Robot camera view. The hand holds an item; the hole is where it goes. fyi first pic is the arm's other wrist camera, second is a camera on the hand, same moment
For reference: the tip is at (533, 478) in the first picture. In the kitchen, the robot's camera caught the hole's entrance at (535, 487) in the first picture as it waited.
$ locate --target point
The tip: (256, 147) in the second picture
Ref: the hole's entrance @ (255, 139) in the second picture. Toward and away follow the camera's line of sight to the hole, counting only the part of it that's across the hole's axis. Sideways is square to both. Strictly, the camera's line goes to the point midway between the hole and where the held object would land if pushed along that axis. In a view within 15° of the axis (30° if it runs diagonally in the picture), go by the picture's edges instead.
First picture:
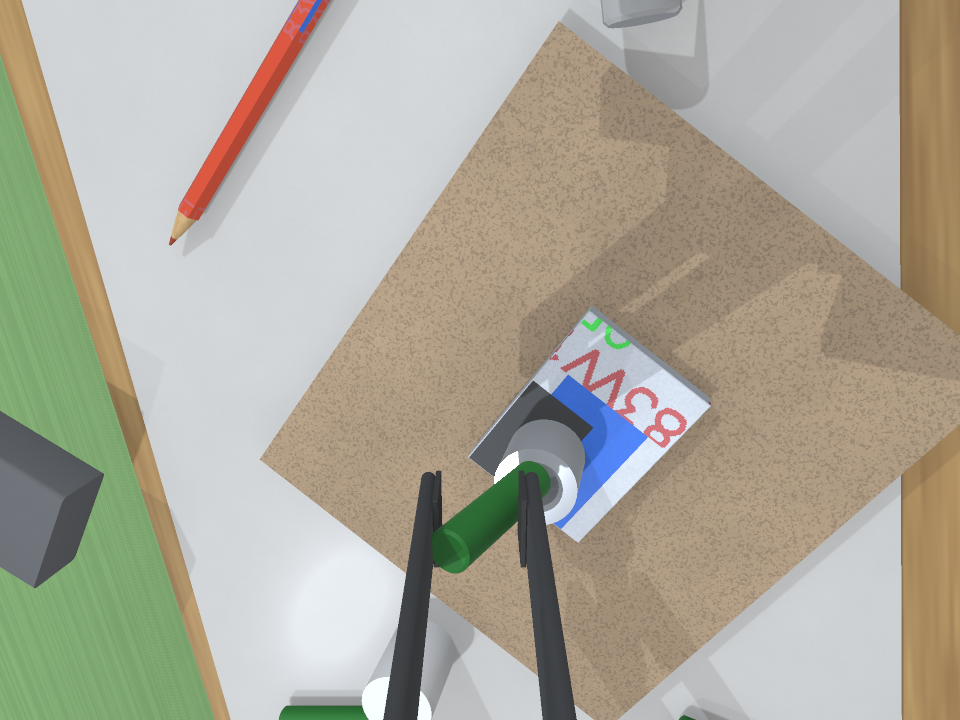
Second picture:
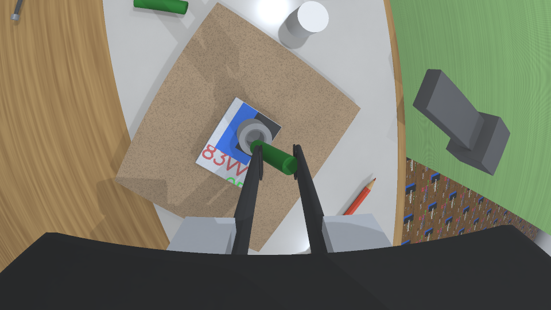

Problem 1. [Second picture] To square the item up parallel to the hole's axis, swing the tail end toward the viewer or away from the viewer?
Toward
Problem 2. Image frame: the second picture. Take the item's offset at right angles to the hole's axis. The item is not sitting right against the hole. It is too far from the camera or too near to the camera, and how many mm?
Too far from the camera, by 3.7 mm.
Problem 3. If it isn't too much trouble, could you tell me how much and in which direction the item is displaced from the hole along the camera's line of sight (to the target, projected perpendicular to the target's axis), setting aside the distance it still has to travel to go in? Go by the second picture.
3.7 mm away from the camera
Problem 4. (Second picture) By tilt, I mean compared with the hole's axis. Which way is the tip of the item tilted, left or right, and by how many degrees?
Left, 15 degrees
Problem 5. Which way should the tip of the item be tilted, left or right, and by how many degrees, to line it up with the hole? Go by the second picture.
Right, 15 degrees
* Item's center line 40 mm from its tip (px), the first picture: (450, 550)
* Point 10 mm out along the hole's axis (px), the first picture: (528, 505)
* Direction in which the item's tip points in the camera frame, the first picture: [0.50, -0.25, 0.83]
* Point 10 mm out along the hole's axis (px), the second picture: (258, 143)
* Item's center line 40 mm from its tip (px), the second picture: (289, 165)
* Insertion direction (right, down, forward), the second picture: [-0.22, -0.29, 0.93]
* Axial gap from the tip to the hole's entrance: 3.3 mm
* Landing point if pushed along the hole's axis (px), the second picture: (255, 145)
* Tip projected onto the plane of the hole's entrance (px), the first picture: (535, 473)
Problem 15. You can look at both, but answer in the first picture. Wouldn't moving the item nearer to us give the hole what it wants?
No
